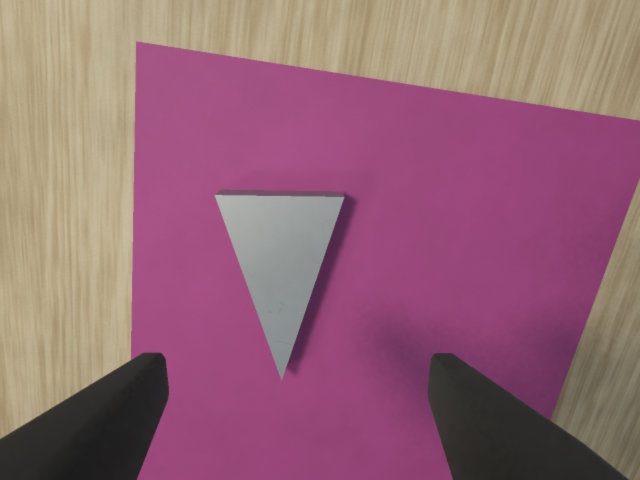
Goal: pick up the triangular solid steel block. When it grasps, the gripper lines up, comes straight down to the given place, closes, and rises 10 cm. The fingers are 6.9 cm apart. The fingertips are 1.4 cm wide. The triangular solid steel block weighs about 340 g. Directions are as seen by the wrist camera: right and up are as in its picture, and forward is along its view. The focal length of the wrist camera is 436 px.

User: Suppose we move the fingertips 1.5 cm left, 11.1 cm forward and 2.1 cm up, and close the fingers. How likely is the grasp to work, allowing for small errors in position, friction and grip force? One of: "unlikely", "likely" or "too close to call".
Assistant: likely
